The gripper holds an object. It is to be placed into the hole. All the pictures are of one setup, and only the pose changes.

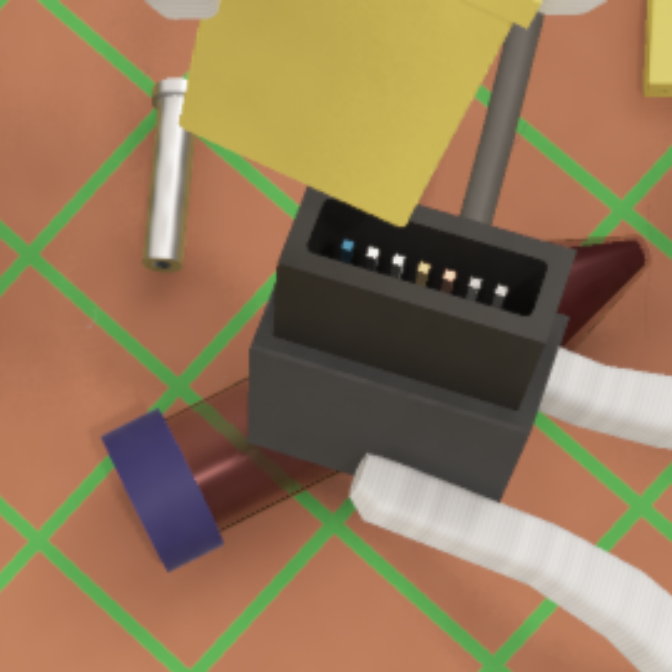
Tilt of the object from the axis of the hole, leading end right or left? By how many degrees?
left, 10°

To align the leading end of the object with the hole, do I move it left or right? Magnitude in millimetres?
right, 9.9 mm

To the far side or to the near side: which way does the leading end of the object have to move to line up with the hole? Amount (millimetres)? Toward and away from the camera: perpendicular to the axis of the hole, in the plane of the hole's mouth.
near side, 0.8 mm

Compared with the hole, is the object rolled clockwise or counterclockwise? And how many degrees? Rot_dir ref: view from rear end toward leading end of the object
clockwise, 2°

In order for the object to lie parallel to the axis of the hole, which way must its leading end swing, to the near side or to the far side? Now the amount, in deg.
near side, 3°
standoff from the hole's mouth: 9.3 mm

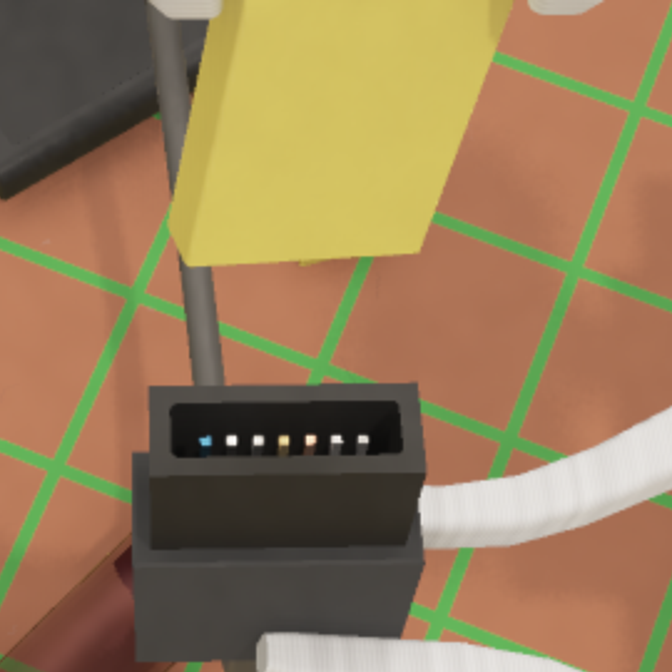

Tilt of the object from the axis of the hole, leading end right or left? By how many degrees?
left, 8°

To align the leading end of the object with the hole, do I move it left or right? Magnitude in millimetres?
right, 1.0 mm

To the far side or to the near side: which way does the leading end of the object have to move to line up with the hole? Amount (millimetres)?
near side, 4.2 mm

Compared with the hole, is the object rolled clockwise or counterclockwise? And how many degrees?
counterclockwise, 15°

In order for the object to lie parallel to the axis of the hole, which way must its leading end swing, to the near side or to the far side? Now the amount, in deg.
far side, 12°
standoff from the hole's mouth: 15.3 mm

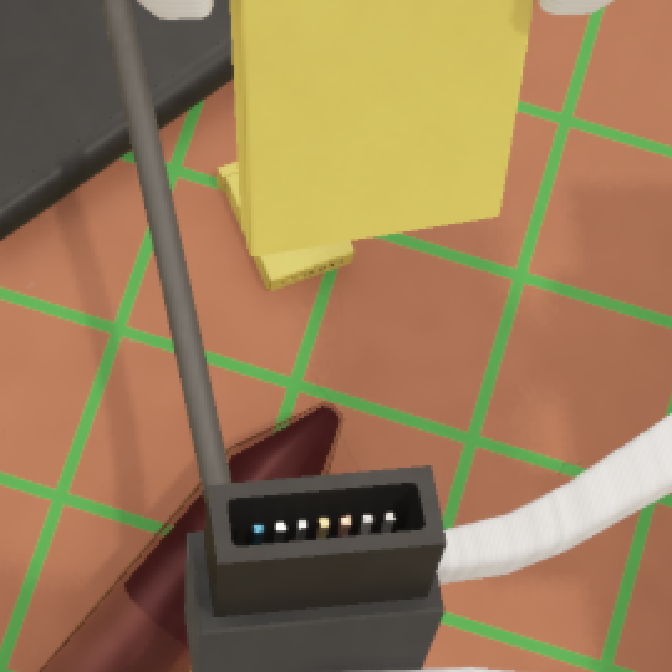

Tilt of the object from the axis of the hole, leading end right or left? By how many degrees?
right, 6°

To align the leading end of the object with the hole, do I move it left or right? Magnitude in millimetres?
right, 1.1 mm

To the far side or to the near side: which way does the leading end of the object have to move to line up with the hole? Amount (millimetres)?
near side, 2.3 mm

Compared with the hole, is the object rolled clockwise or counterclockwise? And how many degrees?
counterclockwise, 2°

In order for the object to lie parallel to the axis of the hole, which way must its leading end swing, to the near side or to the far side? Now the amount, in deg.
far side, 4°
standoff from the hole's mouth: 35.8 mm

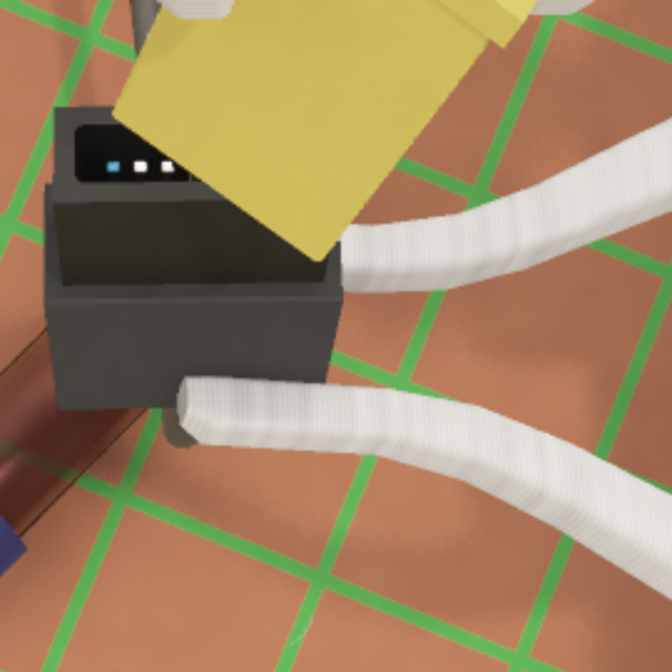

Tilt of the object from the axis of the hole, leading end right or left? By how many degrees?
left, 19°

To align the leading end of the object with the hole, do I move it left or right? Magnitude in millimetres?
left, 2.4 mm

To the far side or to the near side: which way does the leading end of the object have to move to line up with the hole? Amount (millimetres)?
far side, 5.4 mm

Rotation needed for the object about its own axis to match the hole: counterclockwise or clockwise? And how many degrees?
counterclockwise, 30°

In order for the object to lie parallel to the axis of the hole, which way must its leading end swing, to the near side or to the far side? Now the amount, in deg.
far side, 3°
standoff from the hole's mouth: 5.4 mm

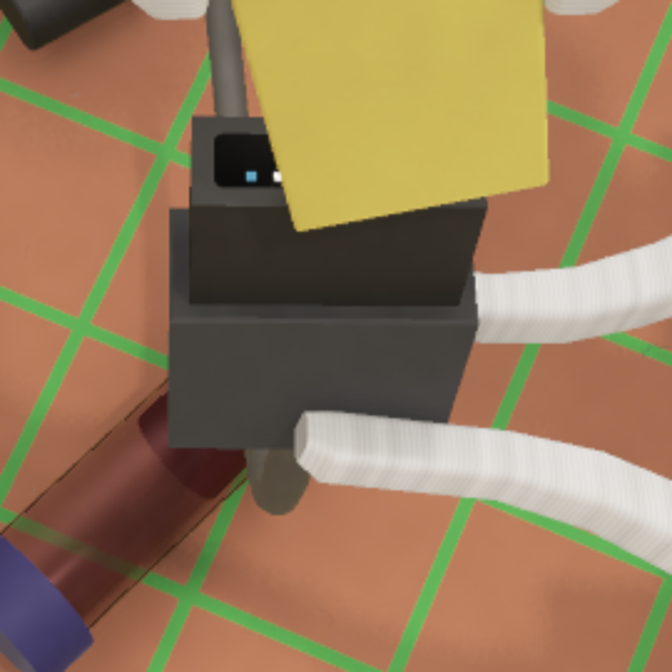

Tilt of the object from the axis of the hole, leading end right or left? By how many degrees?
right, 14°

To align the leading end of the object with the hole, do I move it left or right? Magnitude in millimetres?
left, 5.7 mm

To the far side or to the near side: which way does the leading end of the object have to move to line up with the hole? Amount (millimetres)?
far side, 3.1 mm

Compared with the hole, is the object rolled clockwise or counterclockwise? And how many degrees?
counterclockwise, 1°

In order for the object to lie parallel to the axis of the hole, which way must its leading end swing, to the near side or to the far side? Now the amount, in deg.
near side, 6°
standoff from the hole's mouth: 2.4 mm

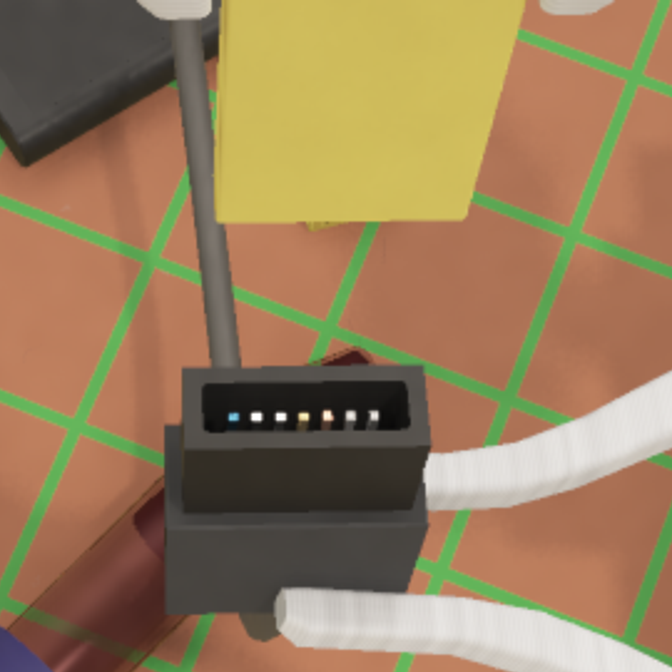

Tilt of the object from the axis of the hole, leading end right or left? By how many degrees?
0°

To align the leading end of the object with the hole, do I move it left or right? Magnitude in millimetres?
0.0 mm

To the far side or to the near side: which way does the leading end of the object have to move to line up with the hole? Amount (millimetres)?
0.0 mm

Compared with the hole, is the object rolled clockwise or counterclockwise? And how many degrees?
0°

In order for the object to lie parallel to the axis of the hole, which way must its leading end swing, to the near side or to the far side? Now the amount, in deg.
0°
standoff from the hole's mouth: 25.1 mm

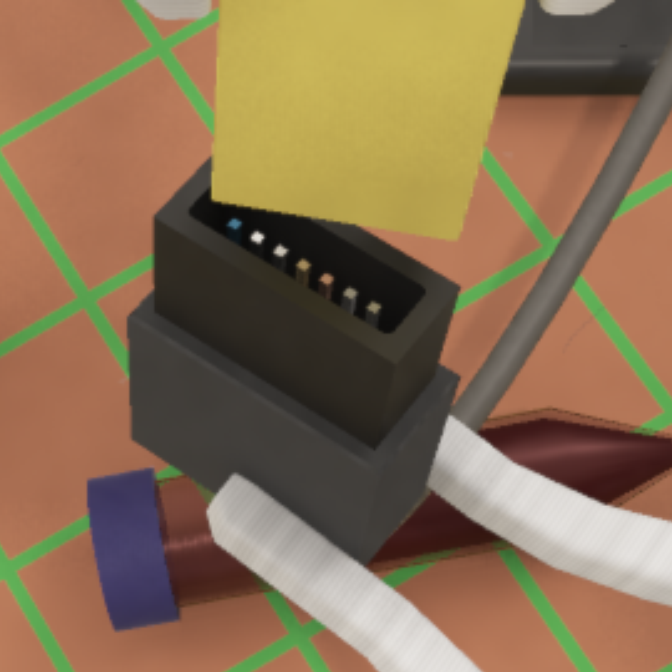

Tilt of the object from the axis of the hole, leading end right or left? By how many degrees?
0°

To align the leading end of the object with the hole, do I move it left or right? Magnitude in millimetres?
left, 1.7 mm

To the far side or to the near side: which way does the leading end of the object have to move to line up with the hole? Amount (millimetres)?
near side, 2.1 mm

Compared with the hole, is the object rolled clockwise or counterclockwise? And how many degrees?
counterclockwise, 25°

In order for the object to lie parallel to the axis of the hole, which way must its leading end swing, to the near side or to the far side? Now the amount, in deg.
0°
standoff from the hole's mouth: 3.2 mm

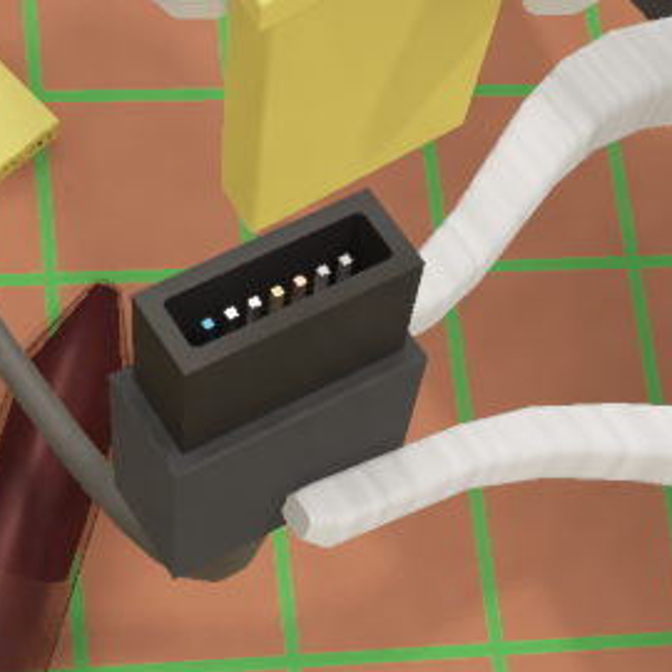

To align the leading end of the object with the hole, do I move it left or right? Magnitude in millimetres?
left, 3.3 mm

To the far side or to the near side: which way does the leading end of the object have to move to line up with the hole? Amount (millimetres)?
near side, 3.3 mm

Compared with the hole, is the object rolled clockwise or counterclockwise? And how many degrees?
0°

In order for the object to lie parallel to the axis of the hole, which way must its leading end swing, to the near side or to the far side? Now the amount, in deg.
near side, 11°
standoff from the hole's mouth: 9.7 mm
